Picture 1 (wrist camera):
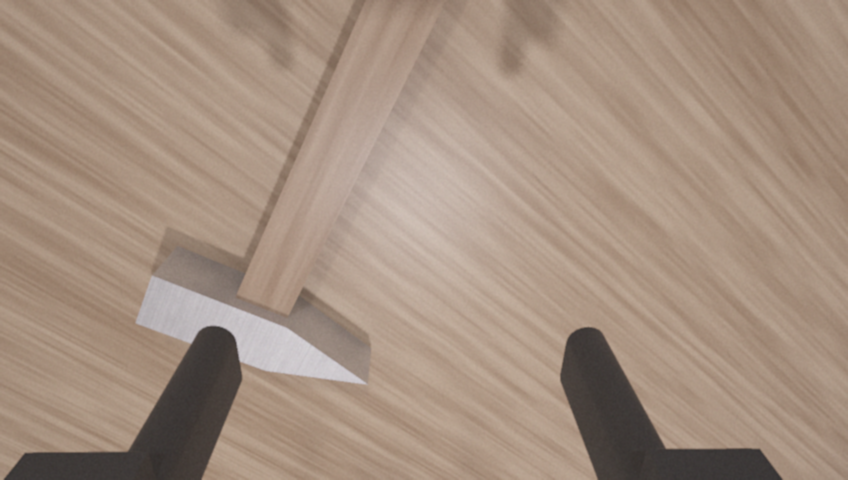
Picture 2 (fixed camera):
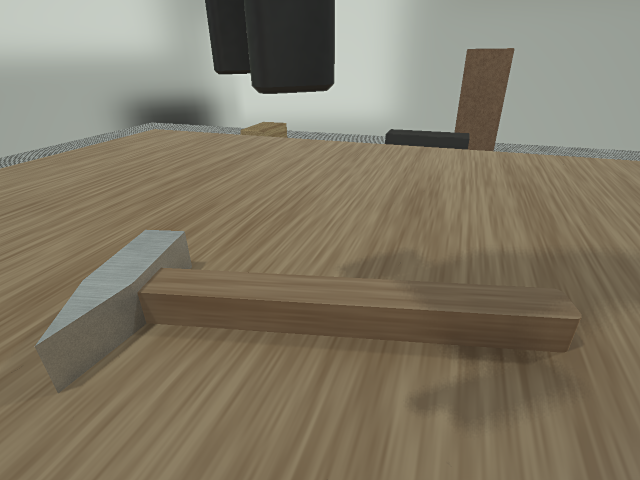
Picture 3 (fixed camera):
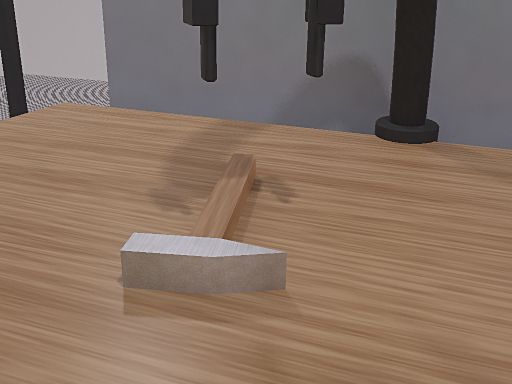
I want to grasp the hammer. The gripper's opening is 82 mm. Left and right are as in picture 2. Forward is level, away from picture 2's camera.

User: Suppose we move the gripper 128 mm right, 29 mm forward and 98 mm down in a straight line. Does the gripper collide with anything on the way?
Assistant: No
